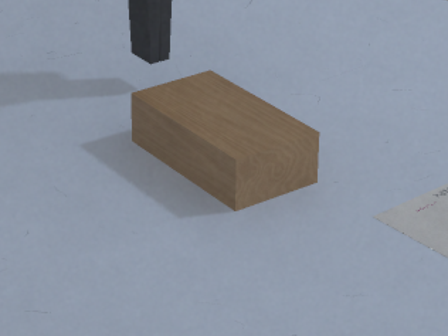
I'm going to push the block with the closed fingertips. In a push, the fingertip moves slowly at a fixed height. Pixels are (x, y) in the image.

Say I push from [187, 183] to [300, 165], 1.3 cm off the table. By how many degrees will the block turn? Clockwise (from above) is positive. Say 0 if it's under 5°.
-38
